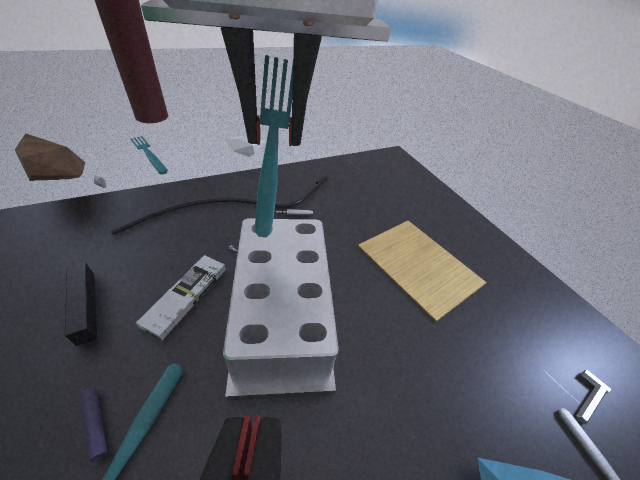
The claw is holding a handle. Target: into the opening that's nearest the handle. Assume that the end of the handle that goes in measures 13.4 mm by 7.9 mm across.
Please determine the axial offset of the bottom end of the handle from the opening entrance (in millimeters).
24.7

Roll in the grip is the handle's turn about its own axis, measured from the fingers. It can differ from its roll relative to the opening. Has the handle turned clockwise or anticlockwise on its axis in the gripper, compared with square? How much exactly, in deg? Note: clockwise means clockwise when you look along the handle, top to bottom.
1° anticlockwise

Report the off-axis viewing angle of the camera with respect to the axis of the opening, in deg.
41

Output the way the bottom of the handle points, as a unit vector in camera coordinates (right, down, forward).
[-0.18, 0.83, 0.52]

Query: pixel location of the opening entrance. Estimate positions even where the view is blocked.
[259, 256]

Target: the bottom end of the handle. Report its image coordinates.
[262, 235]

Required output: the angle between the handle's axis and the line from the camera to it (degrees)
58

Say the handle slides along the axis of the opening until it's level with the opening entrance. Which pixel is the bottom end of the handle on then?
[263, 256]

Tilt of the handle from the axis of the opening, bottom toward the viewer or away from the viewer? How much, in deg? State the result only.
13° toward

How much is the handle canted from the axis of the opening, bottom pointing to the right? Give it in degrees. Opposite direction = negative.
-8

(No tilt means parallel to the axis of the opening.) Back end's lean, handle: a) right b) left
a

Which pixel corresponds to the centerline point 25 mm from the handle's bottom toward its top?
[265, 207]

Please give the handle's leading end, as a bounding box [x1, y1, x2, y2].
[257, 233, 267, 237]
